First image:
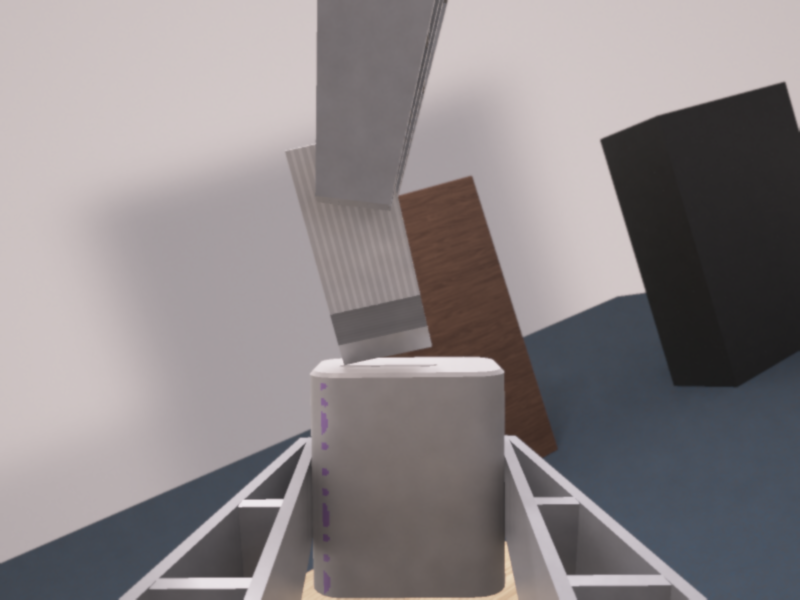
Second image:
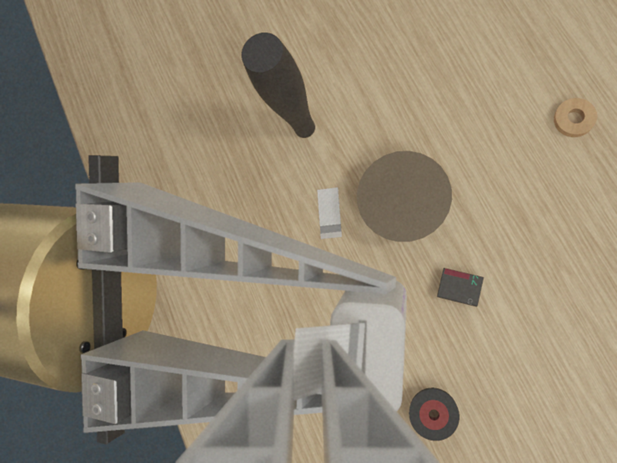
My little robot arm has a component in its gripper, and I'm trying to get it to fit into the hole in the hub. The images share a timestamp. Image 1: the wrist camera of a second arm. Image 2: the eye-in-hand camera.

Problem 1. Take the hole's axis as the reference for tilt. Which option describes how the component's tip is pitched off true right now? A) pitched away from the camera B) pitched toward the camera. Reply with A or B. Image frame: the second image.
A
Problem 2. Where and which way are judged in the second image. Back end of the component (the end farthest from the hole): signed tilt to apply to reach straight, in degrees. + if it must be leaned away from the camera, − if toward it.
8°
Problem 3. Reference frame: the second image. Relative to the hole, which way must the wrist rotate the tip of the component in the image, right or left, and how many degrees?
Left, 20 degrees
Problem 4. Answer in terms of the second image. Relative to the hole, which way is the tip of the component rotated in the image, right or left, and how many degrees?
Right, 20 degrees
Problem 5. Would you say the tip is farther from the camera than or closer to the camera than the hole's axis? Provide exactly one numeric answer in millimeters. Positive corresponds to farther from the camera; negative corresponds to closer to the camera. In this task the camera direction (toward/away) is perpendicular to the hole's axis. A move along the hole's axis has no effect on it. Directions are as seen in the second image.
-0.1
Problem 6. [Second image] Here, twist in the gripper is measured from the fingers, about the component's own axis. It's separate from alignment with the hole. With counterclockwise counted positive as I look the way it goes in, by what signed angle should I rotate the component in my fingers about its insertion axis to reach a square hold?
5°
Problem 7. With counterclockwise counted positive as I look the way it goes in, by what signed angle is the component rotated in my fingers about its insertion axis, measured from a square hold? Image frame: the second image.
-5°
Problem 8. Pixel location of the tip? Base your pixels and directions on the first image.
(387, 354)
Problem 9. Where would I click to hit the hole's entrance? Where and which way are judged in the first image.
(388, 365)
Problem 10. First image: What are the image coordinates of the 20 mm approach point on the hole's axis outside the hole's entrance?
(387, 254)
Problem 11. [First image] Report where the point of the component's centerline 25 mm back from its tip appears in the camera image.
(354, 221)
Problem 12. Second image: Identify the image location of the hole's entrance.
(361, 349)
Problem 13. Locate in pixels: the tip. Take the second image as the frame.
(360, 351)
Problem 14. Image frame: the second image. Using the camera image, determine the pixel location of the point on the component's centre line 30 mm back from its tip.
(312, 360)
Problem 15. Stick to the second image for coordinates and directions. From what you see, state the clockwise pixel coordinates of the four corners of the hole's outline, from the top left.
(359, 320), (366, 321), (364, 377), (357, 376)
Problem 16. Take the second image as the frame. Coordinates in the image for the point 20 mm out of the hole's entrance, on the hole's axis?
(354, 374)
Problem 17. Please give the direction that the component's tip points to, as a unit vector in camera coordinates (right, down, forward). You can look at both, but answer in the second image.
[0.47, 0.11, 0.87]
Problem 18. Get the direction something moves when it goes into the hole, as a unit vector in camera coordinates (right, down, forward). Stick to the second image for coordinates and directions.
[0.19, -0.11, 0.97]
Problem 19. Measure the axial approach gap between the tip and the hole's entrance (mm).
2.0 mm
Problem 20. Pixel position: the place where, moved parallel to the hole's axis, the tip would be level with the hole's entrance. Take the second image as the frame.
(361, 348)
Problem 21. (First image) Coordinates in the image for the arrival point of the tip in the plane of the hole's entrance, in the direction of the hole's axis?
(387, 365)
